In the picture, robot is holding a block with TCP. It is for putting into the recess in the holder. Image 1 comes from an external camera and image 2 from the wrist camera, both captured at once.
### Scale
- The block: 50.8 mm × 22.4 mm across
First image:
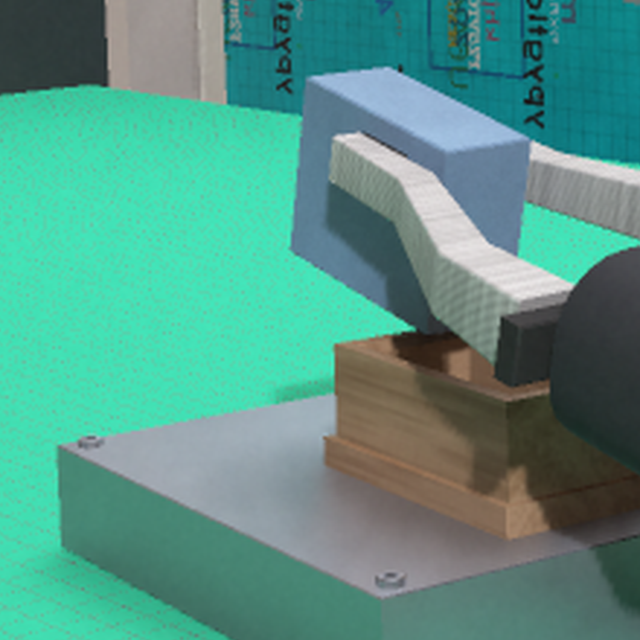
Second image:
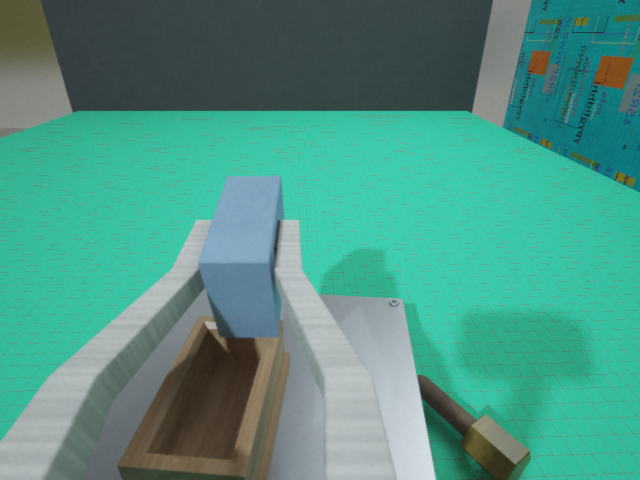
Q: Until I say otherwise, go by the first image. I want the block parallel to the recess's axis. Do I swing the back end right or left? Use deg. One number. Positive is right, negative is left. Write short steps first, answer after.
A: Leading end at (397, 285)
30 mm back along its center line: (411, 155)
If it were straight, that would be at (393, 149)
The difference has a component of 17.9 px right
At about 4.67 px/mm, that's 17.9 / 4.67 = 3.8 mm
Its back end leans asin(3.8 / 30) = 7° that way, so its leading end points left
Final answer: -7

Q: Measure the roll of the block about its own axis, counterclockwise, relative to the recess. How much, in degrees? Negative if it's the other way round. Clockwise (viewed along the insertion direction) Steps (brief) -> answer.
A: Across its leading end, its midline runs from (357, 293) to (437, 277)
Matched to the recess, that would run from (355, 291) to (439, 279)
So it's rolled about 4° counterclockwise
Final answer: 4

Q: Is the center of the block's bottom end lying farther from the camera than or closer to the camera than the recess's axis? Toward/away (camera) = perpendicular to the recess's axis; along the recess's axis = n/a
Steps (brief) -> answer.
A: The first image: leading end at (397, 285), recess at (490, 357)
The second image: leading end at (257, 288), recess at (216, 378)
Let g be the gap along the axis, d the offset away from the first image's camera, and s the offset to the right in the first image
s ≈ -18.9 mm
In the first image it looks 16.3 mm out along the axis: 0.97 g + 0.23 d = 16.3
In the second image it looks 22.6 mm across the axis (right is positive): 0.84 d + 0.54 s = 22.6
Solving: g = 7.5 mm, d = 39.1 mm
Final answer: Farther

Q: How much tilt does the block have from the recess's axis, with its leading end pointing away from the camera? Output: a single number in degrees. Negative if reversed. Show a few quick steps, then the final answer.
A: If it were straight, the block would be seen about 78° from end-on
It's seen about 68° from end-on
Its back end leans 78 - 68 = 10° closer to the camera, so its leading end points farther from the camera
Final answer: 10

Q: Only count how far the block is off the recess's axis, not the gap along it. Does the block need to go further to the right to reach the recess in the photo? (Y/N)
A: Y
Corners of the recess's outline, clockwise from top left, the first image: (369, 344), (468, 327), (617, 371), (513, 391)
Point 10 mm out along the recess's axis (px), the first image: (488, 309)
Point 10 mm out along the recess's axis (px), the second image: (213, 357)
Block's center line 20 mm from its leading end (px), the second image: (251, 255)
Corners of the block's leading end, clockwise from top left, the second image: (241, 249), (285, 249), (277, 337), (221, 337)
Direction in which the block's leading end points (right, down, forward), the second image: [0.00, 0.75, 0.66]
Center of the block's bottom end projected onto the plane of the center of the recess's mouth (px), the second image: (258, 302)
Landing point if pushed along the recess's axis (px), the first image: (398, 319)

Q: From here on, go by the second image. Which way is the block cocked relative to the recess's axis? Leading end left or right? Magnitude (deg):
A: 4° right
